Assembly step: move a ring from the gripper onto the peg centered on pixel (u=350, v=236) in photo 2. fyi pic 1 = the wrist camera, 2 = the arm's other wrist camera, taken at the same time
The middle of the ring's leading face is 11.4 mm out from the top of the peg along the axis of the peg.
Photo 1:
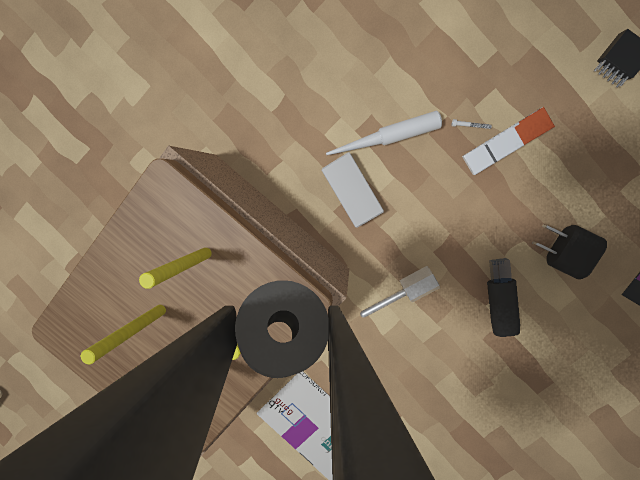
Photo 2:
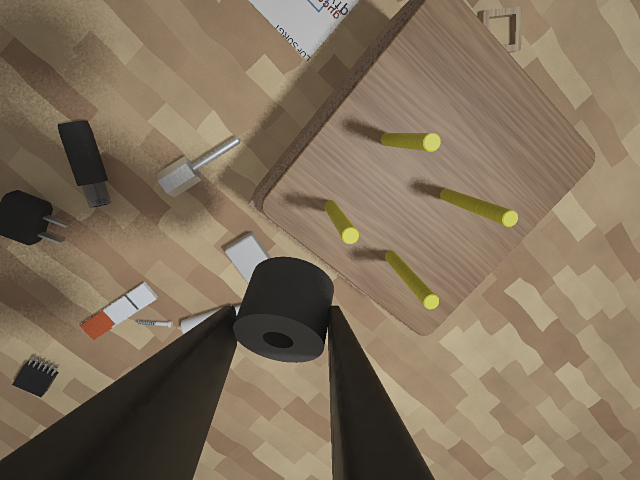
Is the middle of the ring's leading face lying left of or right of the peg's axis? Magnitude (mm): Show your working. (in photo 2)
Leading end at (293, 283), peg at (350, 236)
Gap along the axis ≈ 11.4 mm
Pushed straight on, it lands at (292, 271)
Its miss has a component of 66.5 px left
Scale that way ≈ 2.79 px/mm
Offset = 66.5 / 2.79 = 23.8 mm
Answer: 23.8 mm left
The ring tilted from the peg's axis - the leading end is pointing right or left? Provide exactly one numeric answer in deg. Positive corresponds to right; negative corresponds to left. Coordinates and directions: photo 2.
23
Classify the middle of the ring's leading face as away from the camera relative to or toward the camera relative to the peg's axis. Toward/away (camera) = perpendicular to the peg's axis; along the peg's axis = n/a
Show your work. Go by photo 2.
Photo 2: leading end at (293, 283), peg at (350, 236)
Photo 1: leading end at (278, 335), peg at (231, 352)
Let g be the gap along the axis, d the offset away from photo 2's camera, and s the offset to the right in photo 2
s ≈ -23.8 mm
In photo 2 it looks 2.6 mm out along the axis: 0.32 g + 0.91 d + 0.27 s = 2.6
In photo 1 it looks -13.4 mm out along the axis: 0.52 g - 0.51 d + 0.69 s = -13.4
Solving: g = 11.6 mm, d = 5.9 mm
Answer: away
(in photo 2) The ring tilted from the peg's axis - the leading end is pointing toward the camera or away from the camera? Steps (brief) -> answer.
Leading end at (293, 283)
20 mm back along its center line: (278, 337)
If it were straight, that would be at (295, 311)
The difference has a component of 25.2 px away from the camera
At about 3.14 px/mm, that's 25.2 / 3.14 = 8.0 mm
Its tail end leans asin(8.0 / 20) = 24° that way, so its leading end points toward the camera
Answer: toward
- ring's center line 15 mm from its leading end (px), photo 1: (281, 329)
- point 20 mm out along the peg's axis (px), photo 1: (211, 379)
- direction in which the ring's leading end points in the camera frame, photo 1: [-0.17, 0.36, 0.92]
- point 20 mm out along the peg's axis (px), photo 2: (362, 253)
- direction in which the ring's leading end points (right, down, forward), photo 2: [0.17, -0.71, 0.68]
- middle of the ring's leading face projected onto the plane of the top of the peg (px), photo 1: (285, 323)
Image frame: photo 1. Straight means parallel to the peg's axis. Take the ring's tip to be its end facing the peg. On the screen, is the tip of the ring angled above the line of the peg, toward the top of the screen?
No
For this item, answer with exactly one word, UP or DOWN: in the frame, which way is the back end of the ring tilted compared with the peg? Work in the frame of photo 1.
UP
